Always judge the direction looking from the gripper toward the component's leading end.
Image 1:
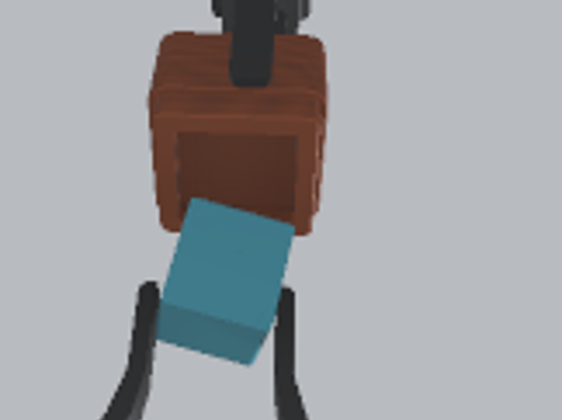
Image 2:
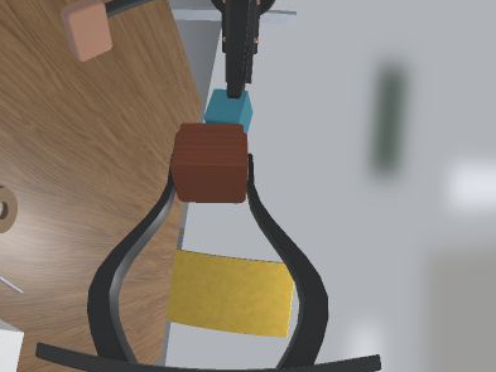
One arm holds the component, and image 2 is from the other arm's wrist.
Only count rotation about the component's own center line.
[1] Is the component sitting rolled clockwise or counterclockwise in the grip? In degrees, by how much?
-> clockwise, 10 degrees

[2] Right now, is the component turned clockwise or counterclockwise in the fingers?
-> clockwise
